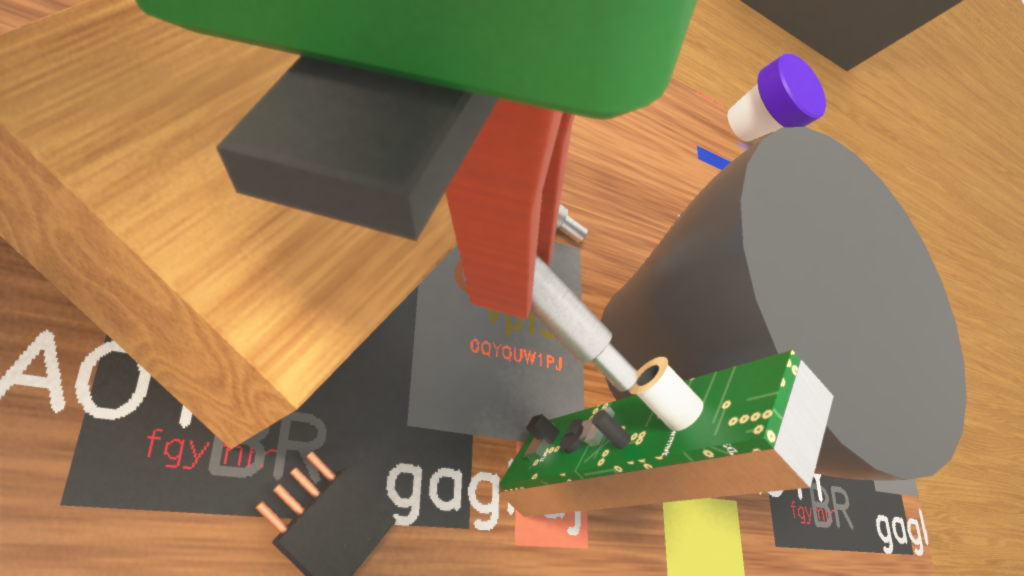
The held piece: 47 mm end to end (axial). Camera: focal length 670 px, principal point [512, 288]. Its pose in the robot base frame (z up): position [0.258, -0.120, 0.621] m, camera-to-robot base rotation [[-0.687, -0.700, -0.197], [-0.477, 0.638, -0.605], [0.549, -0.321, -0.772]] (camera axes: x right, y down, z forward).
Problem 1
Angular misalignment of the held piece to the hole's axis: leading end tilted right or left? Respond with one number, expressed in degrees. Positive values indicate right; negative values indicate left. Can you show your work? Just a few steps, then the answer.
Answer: Leading end at [630, 384]
20 mm back along its center line: [565, 316]
If it were straight, that would be at [565, 316]
The difference has a component of 0.0 px left
At about 5.05 px/mm, that's 0.0 / 5.05 = 0.0 mm
Its rear end leans asin(0.0 / 20) = 0° that way
=> 0
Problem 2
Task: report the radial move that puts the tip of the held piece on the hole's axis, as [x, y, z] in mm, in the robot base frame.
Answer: [0.0, -2.7, 2.6]
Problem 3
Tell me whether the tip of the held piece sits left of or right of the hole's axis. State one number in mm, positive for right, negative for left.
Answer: -3.7
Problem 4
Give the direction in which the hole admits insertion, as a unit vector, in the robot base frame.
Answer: [-1.00, 0.00, 0.00]
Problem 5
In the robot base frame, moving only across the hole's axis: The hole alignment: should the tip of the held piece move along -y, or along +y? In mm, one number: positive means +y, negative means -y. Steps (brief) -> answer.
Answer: Move right ≈ 3.7 mm, along [0.00, -0.76, 0.65]
Move farther from the camera ≈ -0.2 mm, along [0.00, -0.65, -0.76]
y: 3.7 × -0.76 + -0.2 × -0.65 = -2.7 mm
=> -2.7
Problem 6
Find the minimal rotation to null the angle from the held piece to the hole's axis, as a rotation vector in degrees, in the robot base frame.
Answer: [0, 0, 0]
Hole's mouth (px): [648, 375]
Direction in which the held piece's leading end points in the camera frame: [0.69, 0.70, 0.20]
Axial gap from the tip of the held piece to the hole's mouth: 1.1 mm
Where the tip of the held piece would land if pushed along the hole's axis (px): [634, 387]
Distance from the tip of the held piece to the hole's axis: 3.7 mm
